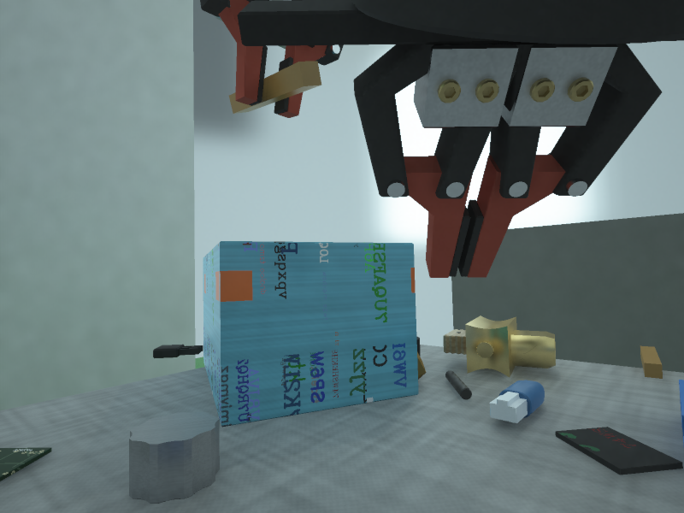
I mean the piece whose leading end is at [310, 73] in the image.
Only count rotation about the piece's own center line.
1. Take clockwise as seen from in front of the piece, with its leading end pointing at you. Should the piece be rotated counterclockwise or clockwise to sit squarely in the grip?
Clockwise

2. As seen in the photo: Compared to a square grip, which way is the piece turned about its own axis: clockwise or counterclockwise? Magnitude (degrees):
Counterclockwise, 22 deg

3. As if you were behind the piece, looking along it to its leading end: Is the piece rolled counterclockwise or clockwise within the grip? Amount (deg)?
Clockwise, 22 deg

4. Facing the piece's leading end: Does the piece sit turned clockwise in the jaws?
No
